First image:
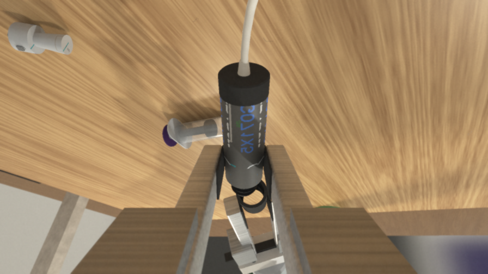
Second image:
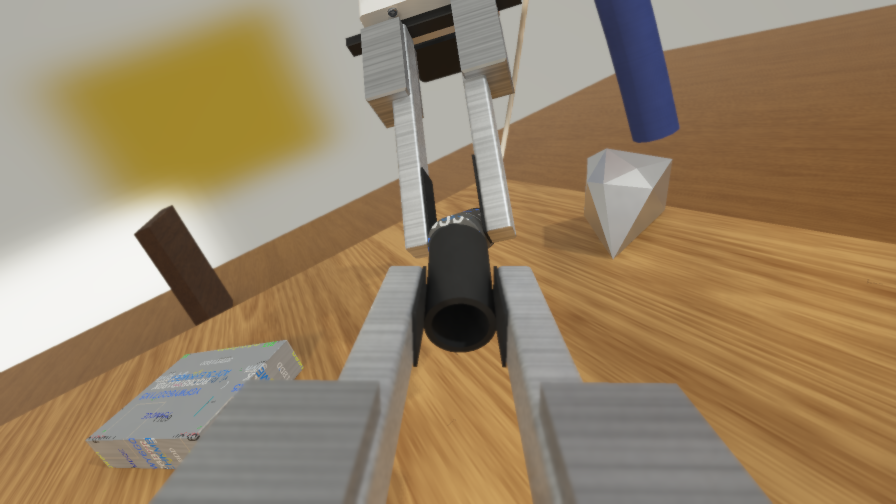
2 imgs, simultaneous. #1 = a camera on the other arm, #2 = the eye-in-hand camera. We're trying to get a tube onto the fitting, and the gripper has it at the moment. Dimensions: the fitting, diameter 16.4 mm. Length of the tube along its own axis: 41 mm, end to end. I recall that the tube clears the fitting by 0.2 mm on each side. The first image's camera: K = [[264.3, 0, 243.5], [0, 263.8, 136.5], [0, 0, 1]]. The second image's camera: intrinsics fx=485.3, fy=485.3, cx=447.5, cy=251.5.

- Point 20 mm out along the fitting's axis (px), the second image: (435, 255)
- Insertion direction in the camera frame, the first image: [0.00, -0.74, -0.67]
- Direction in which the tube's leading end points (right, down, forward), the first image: [-0.07, -0.36, -0.93]
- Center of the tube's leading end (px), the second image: (458, 249)
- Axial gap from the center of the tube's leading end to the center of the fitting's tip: 5 mm
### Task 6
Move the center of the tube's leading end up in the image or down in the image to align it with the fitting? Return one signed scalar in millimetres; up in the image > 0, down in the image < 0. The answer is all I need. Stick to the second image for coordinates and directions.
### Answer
0
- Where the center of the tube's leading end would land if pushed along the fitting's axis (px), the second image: (460, 247)
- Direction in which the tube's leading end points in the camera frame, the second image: [0.01, -0.54, 0.84]
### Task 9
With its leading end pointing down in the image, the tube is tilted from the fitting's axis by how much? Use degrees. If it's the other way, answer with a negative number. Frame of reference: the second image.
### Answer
-25
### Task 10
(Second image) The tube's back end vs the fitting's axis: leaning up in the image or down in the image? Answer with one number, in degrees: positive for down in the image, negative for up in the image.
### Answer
25
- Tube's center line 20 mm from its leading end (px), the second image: (459, 282)
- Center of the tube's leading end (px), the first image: (251, 191)
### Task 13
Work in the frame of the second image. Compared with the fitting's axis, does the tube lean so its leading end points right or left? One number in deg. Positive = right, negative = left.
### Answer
-10
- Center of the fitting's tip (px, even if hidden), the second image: (447, 248)
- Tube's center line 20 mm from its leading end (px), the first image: (252, 196)
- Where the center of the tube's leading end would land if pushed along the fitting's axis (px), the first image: (251, 187)
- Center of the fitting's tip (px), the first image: (244, 188)
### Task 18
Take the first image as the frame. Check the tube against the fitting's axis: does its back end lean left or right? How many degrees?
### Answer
3 deg right
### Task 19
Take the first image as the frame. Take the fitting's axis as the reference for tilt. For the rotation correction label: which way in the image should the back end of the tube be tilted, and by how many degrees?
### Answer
Left, 3°
